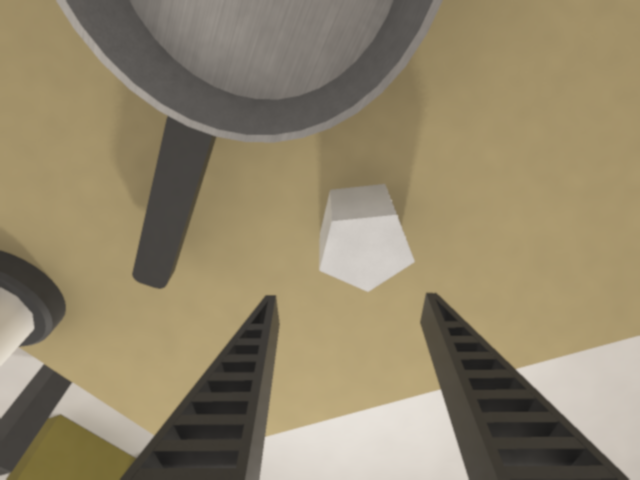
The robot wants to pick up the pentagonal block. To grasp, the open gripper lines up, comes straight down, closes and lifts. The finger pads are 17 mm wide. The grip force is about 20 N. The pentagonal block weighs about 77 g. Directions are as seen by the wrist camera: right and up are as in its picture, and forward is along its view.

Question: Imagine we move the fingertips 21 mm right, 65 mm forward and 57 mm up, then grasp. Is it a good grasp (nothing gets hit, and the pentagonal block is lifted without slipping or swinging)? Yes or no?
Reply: Yes
